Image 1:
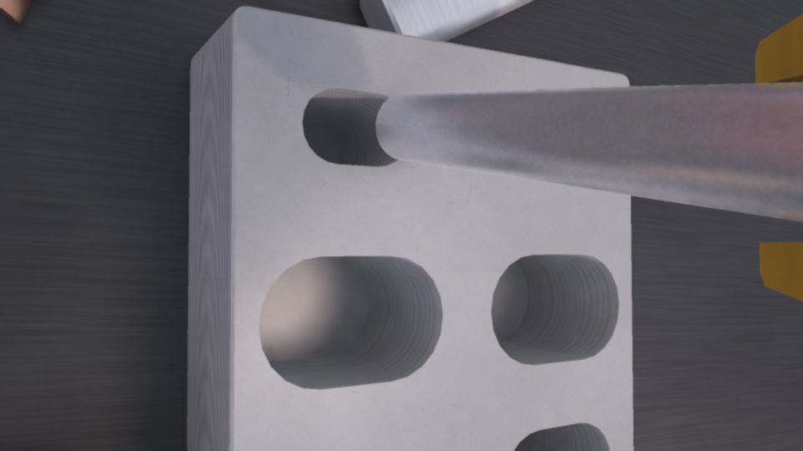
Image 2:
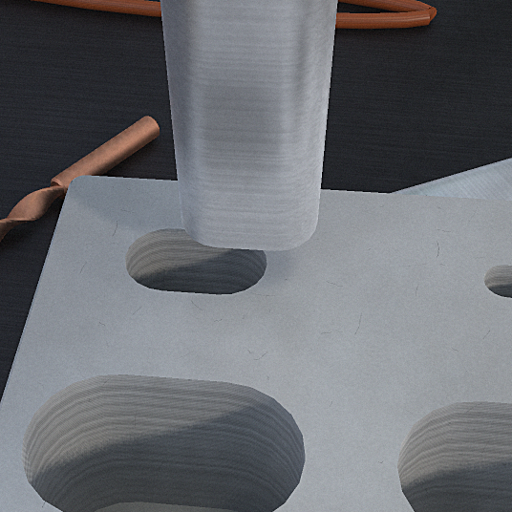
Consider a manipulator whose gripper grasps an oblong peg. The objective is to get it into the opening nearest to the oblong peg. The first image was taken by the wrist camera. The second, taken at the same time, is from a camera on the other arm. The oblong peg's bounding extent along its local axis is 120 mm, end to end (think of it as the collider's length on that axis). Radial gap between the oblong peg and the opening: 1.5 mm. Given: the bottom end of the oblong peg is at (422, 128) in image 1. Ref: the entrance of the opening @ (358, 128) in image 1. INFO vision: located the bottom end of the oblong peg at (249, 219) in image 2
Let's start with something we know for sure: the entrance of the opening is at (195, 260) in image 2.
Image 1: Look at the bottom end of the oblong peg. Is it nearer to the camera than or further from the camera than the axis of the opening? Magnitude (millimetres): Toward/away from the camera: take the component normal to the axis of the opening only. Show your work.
Image 1: tip at (422, 128), opening at (358, 128)
Image 2: tip at (249, 219), opening at (195, 260)
Let g be the gap along the axis, d the offset away from image 1's camera, and s the offset downward in image 1
s ≈ 5.2 mm
In image 1 it looks 15.7 mm out along the axis: 0.46 g + 0.89 d - 0.03 s = 15.7
In image 2 it looks 8.1 mm out along the axis: 0.73 g + 0.14 d - 0.67 s = 8.1
Solving: g = 13.8 mm, d = 10.7 mm
Final answer: 10.7 mm further

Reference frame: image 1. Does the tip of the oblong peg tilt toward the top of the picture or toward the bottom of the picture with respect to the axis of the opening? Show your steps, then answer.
Tip at (422, 128)
50 mm back along its center line: (555, 136)
If it were straight, that would be at (558, 88)
The difference has a component of 45.5 px toward the bottom of the picture
At about 5.2 px/mm, that's 45.5 / 5.2 = 8.8 mm
Its rear end leans asin(8.8 / 50) = 10° that way, so its tip points toward the top of the picture
Final answer: up

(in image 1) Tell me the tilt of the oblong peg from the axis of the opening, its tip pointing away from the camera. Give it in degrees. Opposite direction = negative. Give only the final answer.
4
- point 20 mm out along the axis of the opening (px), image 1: (394, 115)
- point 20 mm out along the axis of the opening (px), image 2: (193, 189)
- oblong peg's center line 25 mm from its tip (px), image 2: (248, 136)
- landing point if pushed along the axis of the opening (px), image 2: (248, 267)
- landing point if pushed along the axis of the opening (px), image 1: (396, 135)
